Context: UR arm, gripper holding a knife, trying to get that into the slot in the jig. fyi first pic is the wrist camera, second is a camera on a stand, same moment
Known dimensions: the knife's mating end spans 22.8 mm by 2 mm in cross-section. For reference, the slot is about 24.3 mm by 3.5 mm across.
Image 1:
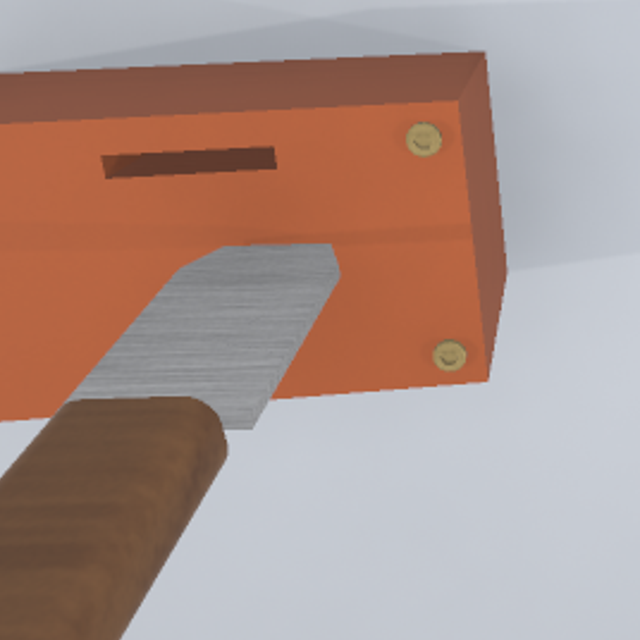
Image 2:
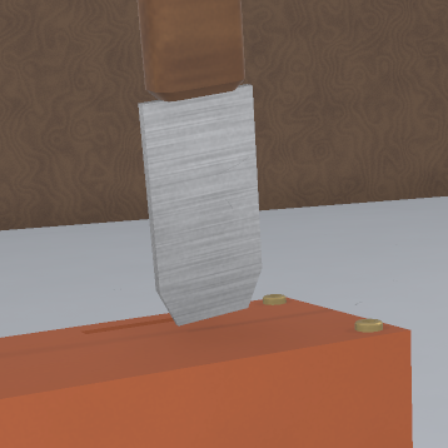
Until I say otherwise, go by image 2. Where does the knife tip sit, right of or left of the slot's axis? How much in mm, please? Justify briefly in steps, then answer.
Leading end at (212, 316), slot at (137, 324)
Gap along the axis ≈ 2.5 mm
Pushed straight in, it lands at (213, 327)
Its miss has a component of 75.3 px right
Scale that way ≈ 4.84 px/mm
Offset = 75.3 / 4.84 = 15.6 mm
Answer: right, 15.6 mm
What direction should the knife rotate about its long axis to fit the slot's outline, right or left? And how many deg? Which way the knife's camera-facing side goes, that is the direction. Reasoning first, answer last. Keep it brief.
Across its leading end, its midline runs from (177, 325) to (246, 307)
Matched to the slot, that would run from (177, 325) to (246, 307)
So it's rolled about 0°
Answer: 0 deg
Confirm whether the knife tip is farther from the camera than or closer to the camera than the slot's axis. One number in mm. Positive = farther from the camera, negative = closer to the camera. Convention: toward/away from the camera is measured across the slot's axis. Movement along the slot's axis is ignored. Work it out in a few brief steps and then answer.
Image 2: leading end at (212, 316), slot at (137, 324)
Image 1: leading end at (278, 247), slot at (190, 162)
Let g be the gap along the axis, d the offset away from image 2's camera, and s the offset to the right in image 2
s ≈ 15.6 mm
In image 2 it looks 0.7 mm out along the axis: 0.98 g + 0.2 d - 0.01 s = 0.7
In image 1 it looks -1.4 mm out along the axis: 0.38 g - 0.76 d - 0.52 s = -1.4
Solving: g = 2.4 mm, d = -7.6 mm
Answer: -7.6
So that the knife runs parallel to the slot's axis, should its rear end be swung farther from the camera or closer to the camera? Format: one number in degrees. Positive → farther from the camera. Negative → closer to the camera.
+11
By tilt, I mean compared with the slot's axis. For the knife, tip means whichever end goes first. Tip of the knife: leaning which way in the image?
Right
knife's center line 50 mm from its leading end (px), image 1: (130, 453)
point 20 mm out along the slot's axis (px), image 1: (140, 197)
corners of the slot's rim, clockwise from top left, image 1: (100, 155), (273, 146), (277, 169), (105, 178)
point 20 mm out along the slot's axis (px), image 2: (131, 230)
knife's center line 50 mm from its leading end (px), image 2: (194, 65)
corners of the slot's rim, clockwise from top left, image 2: (80, 331), (186, 315), (193, 318), (86, 334)
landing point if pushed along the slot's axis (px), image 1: (282, 242)
